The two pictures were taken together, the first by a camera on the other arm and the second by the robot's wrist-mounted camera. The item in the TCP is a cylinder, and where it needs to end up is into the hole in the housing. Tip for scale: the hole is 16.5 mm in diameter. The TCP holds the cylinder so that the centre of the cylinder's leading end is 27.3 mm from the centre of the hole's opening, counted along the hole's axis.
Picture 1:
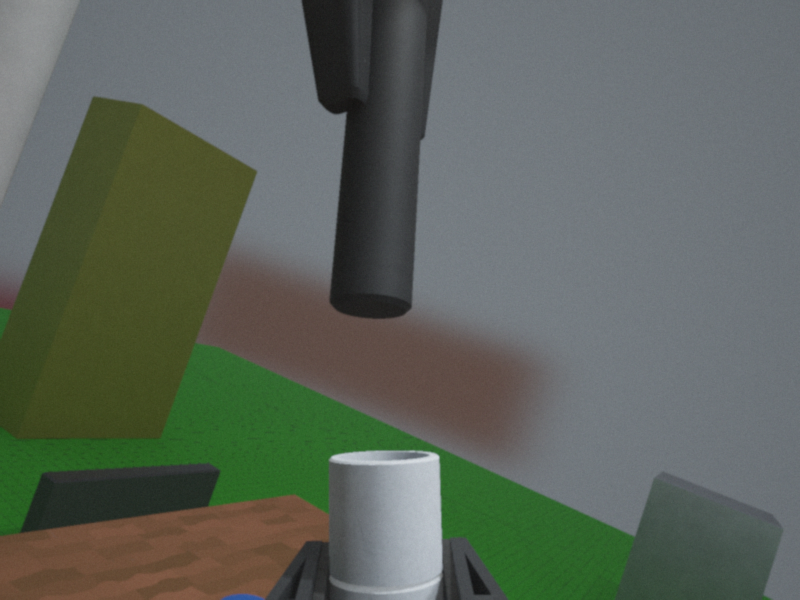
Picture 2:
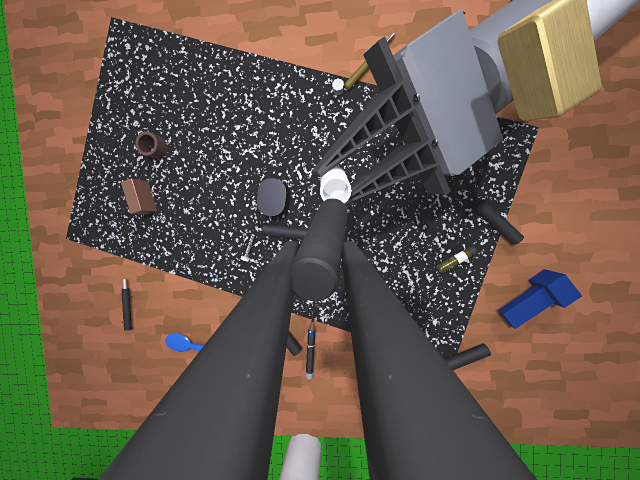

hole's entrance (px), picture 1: (384, 455)
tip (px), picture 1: (370, 310)
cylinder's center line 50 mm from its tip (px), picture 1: (385, 88)
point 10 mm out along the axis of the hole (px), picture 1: (383, 399)
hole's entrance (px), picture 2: (335, 191)
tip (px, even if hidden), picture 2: (333, 212)
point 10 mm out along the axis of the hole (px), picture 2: (336, 195)
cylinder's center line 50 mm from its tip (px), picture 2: (320, 253)
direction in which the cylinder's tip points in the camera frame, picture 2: [0.14, -0.41, 0.90]
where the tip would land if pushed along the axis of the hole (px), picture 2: (331, 198)
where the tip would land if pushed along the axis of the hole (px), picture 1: (372, 453)
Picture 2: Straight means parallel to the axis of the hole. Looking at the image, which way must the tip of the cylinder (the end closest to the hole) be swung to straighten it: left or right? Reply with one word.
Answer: left
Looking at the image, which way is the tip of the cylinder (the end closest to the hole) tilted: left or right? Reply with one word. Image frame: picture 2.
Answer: right
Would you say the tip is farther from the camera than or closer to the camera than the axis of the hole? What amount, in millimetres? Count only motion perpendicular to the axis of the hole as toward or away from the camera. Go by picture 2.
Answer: farther, 4.0 mm
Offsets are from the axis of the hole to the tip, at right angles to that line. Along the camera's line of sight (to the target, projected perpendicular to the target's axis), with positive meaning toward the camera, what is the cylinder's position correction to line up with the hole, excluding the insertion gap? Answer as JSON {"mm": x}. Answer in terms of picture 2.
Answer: {"mm": 4.0}
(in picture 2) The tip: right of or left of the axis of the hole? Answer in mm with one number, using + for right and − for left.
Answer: -3.5
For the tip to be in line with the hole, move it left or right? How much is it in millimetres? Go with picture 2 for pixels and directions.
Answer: right, 3.5 mm
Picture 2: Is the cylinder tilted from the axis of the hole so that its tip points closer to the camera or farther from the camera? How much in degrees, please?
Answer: farther, 2°
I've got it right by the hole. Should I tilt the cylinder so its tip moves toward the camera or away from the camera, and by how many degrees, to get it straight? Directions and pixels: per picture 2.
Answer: Tip toward the camera, 2°
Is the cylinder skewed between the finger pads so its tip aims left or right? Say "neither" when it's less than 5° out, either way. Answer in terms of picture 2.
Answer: right
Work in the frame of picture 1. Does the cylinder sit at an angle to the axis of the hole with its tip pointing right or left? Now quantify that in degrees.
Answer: left, 5°
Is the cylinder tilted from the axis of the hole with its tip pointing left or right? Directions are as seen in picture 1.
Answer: left
